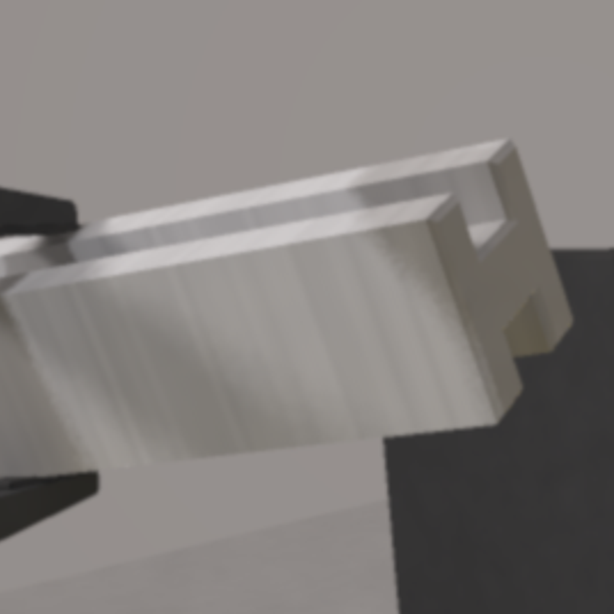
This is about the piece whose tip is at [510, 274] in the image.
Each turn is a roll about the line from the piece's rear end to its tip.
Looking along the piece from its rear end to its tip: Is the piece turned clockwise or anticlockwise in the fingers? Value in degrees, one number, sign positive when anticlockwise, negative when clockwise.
-22

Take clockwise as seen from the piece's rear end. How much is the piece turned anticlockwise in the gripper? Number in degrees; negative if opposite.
-22
